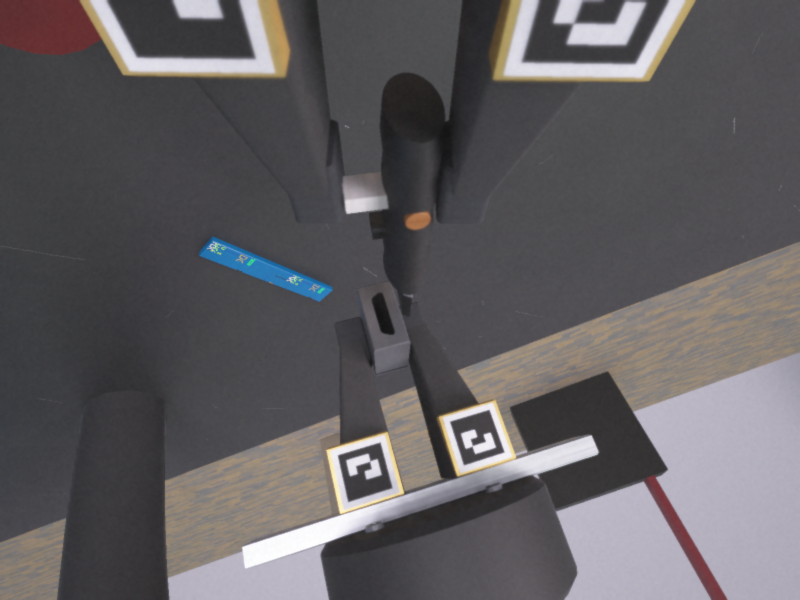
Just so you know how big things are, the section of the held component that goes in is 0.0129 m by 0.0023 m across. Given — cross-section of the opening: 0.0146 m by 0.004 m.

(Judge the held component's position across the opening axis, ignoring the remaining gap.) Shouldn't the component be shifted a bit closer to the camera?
Yes

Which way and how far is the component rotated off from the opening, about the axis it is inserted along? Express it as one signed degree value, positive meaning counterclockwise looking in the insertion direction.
-6°

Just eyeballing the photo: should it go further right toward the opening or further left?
It should go further left.

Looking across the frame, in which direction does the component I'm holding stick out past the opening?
To the right.
